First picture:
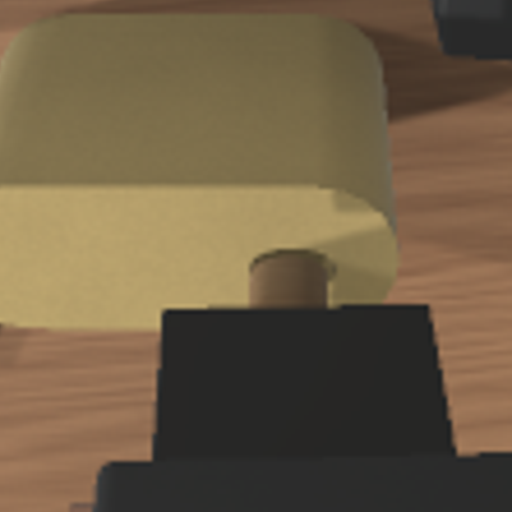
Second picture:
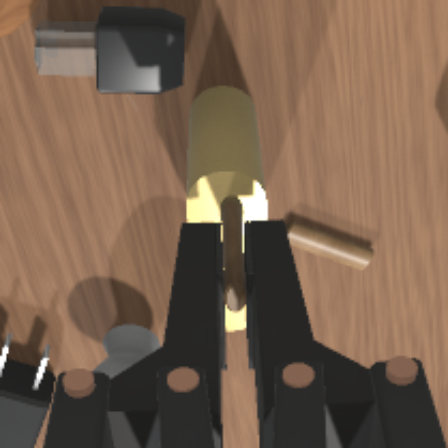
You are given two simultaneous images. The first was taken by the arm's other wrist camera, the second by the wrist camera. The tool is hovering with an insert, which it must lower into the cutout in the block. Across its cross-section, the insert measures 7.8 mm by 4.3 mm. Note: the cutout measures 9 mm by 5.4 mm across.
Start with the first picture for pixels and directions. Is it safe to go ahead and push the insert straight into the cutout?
Yes. It's lined up and straight, so guide it straight in.
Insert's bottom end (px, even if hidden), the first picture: (289, 271)
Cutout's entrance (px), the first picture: (292, 270)
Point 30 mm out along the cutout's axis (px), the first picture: (289, 460)
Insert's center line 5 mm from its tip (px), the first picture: (288, 298)
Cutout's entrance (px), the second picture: (231, 212)
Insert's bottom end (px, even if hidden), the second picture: (231, 214)
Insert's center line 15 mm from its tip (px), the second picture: (233, 257)
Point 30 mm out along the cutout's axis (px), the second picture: (236, 304)
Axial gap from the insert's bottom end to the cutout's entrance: 0 mm
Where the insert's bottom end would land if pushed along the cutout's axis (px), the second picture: (231, 213)
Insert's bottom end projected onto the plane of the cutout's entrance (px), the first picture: (289, 270)
